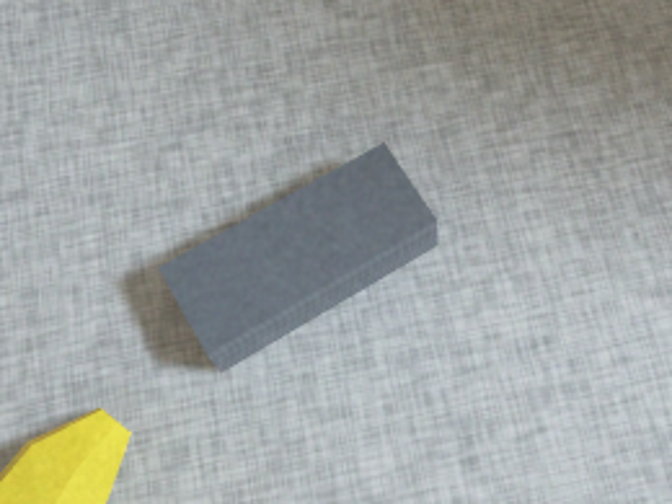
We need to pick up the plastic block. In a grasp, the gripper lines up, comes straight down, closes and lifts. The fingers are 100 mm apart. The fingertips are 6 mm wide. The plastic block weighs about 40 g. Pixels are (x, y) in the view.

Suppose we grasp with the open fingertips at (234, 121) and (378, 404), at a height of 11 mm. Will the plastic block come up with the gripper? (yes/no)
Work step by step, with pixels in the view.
Way in: clear.
The fingers overlap it by 9 mm from their tips.
Width at the pads: 30 mm
Once gripped, the pads press on it about 5° from head-on.
Weight: about 40 g
Center of mass: (303, 256), 1 mm horizontally from the middle of where it's gripped
The pads can hold that.
Answer: yes
